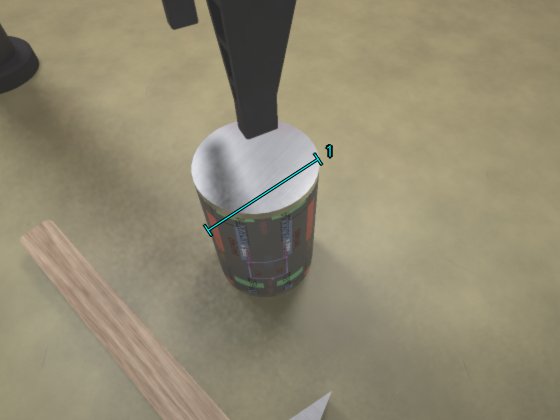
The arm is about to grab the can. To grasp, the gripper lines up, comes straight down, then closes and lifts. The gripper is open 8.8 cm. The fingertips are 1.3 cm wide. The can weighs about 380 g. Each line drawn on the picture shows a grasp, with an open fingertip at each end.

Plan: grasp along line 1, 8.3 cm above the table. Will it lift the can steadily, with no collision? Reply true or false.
true
